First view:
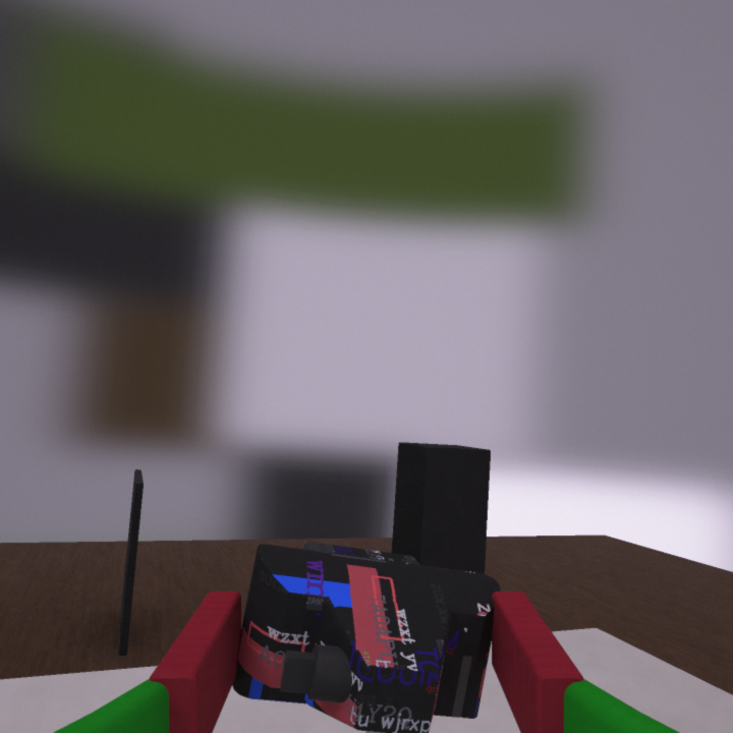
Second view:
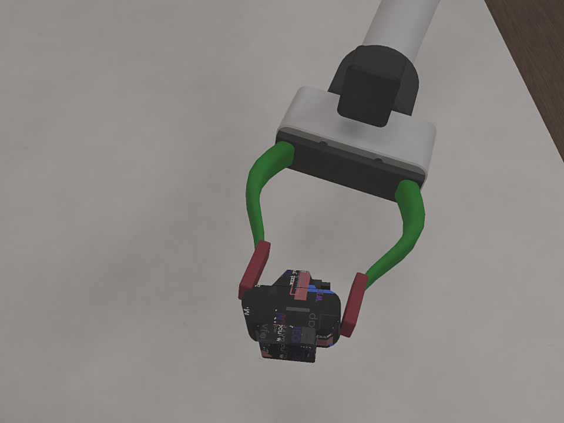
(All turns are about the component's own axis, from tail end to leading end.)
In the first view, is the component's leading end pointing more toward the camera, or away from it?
away
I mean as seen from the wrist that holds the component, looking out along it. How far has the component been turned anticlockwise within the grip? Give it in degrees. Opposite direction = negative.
-11.0
